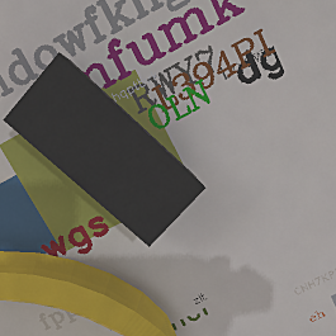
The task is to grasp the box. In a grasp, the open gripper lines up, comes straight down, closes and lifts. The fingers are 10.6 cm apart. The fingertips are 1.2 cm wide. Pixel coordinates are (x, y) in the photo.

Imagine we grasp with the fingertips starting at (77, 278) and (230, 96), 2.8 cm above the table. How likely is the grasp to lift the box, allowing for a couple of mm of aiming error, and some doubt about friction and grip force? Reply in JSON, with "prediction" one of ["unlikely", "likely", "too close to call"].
{"prediction": "likely"}
